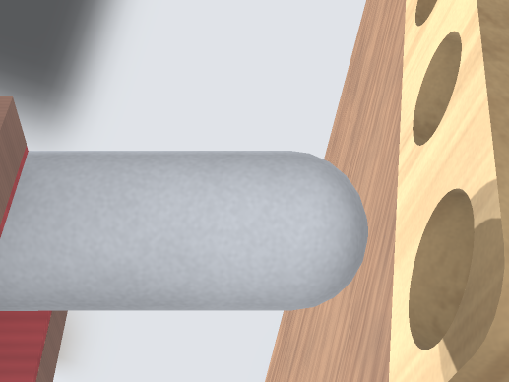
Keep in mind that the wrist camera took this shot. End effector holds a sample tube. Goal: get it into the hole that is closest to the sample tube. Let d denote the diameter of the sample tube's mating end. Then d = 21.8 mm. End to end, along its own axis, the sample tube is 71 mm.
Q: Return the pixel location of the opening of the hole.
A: (438, 266)

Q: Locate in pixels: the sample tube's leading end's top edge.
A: (364, 212)

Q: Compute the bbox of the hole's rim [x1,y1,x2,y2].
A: [408, 188, 474, 349]

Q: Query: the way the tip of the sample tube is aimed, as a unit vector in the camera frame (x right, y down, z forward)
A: [1.00, 0.00, 0.01]

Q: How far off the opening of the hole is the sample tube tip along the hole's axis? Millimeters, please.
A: 11.8 mm

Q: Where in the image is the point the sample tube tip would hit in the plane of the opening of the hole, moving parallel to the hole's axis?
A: (444, 254)

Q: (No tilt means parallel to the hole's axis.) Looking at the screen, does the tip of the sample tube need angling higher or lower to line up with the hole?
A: Lower

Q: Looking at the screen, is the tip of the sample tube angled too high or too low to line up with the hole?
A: Too high

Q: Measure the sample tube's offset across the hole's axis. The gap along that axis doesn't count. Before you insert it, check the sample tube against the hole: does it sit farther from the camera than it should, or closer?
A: Closer

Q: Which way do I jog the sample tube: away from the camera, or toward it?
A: away
